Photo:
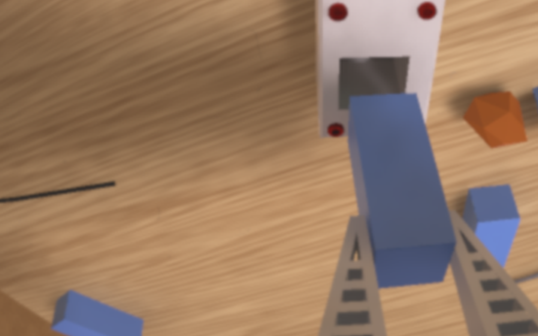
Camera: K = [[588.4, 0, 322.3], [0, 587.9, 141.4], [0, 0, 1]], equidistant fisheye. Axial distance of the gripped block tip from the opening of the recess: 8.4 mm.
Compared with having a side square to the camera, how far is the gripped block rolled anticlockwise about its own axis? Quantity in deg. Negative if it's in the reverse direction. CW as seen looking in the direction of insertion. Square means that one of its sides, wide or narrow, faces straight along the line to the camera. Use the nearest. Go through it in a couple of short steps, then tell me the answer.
Across its tip, its midline runs from (348, 119) to (412, 115)
Square to the camera, that would run from (349, 124) to (412, 110)
So it's rolled about 12° clockwise
=> -12
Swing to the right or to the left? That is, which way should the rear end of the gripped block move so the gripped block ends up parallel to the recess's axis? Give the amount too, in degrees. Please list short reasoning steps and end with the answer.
Tip at (380, 117)
50 mm back along its center line: (408, 252)
If it were straight, that would be at (402, 250)
The difference has a component of 6.0 px to the right
At about 3.77 px/mm, that's 6.0 / 3.77 = 1.6 mm
Its rear end leans asin(1.6 / 50) = 2° that way, so its tip points to the left
=> Left, 2 degrees
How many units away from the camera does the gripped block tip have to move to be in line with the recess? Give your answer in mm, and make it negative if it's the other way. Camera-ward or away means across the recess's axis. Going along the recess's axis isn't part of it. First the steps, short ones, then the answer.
Tip at (380, 117), recess at (372, 83)
Gap along the axis ≈ 8.4 mm
Pushed straight in, it lands at (377, 99)
Its miss has a component of 16.7 px further from the camera
Scale that way ≈ 2.27 px/mm
Offset = 16.7 / 2.27 = 7.4 mm
=> -7.4
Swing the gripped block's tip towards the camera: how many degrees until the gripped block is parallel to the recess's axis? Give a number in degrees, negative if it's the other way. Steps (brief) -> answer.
If it were straight, the gripped block would be seen about 45° from end-on
It's seen about 47° from end-on
Its rear end leans 47 - 45 = 2° further from the camera, so its tip points nearer to the camera
=> -2
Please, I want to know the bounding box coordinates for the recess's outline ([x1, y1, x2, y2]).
[338, 56, 410, 109]
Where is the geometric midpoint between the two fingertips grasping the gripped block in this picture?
(402, 220)
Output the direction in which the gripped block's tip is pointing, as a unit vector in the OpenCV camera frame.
[-0.09, -0.74, 0.67]
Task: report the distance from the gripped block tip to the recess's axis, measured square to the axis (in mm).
7.4 mm
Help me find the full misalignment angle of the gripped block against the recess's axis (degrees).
2 degrees
